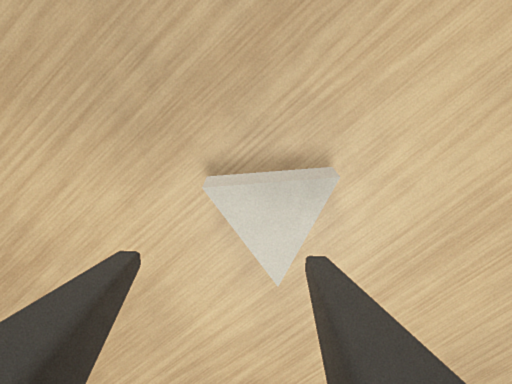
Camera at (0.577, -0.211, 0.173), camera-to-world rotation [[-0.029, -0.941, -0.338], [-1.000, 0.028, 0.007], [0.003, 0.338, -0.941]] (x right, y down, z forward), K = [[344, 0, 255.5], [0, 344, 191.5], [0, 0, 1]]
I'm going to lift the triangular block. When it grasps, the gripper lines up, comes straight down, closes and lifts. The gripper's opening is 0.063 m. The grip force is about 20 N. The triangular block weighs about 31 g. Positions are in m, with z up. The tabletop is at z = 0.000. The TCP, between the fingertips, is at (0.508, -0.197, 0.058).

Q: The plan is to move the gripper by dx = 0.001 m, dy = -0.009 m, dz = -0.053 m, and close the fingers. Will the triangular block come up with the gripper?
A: No.
